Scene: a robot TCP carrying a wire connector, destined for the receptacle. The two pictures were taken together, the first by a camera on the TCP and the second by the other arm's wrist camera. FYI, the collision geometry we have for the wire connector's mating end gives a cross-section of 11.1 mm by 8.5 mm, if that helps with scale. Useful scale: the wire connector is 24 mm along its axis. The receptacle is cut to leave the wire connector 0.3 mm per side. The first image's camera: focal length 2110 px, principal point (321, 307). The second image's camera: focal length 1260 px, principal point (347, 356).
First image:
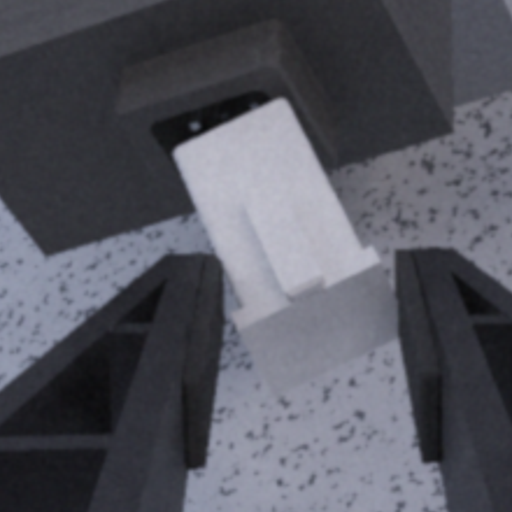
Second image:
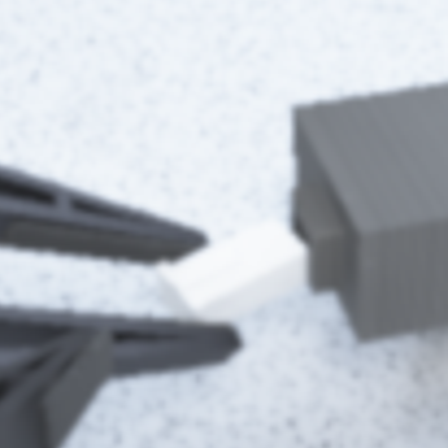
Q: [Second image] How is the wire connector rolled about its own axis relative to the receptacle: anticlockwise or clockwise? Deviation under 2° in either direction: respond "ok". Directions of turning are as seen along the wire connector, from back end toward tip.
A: clockwise
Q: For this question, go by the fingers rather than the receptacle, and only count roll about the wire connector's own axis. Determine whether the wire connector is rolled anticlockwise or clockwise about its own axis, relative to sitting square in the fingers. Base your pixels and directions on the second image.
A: anticlockwise
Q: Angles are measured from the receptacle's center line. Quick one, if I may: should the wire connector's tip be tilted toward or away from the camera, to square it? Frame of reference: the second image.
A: Toward
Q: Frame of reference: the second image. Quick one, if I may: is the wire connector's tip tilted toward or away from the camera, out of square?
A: Away
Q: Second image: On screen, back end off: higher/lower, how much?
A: Lower, 14.8°
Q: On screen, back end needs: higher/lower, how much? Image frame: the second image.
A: Higher, 14.8°
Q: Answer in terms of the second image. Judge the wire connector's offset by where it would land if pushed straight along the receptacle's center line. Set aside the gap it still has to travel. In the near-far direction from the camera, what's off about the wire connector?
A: It's too near the camera.
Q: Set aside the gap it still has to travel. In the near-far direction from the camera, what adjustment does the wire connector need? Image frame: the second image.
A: Move it farther from the camera.
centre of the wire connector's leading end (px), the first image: (242, 154)
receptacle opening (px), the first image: (226, 140)
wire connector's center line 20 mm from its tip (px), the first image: (311, 299)
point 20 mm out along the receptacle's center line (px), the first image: (212, 305)
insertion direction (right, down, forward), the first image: [0.03, -0.74, 0.67]
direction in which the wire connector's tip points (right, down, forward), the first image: [-0.31, -0.65, 0.70]
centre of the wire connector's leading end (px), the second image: (290, 249)
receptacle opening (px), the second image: (300, 241)
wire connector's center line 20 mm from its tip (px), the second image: (196, 296)
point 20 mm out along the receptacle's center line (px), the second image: (192, 260)
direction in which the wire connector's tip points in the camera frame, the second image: [0.80, -0.44, 0.41]
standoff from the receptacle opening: 2.3 mm
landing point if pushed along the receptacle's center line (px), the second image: (302, 247)
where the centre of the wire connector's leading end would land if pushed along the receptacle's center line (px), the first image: (244, 136)
